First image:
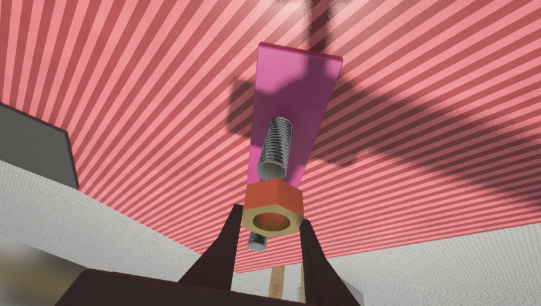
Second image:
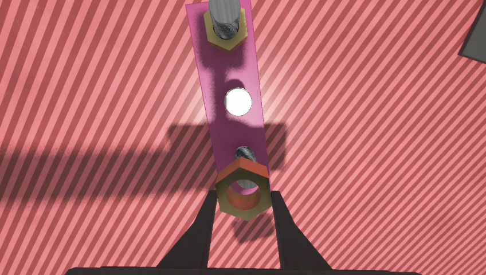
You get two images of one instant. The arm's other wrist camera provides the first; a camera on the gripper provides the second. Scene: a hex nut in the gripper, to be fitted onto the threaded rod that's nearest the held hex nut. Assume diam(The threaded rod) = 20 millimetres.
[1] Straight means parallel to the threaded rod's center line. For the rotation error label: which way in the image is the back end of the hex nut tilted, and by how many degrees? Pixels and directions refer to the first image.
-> Right, 6°

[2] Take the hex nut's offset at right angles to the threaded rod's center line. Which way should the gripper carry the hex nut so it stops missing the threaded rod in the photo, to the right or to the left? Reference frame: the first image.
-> It should carry it to the left.

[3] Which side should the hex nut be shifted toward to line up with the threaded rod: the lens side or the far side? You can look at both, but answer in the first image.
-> the lens side

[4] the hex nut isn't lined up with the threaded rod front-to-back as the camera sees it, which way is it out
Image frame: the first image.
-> back, away from the camera
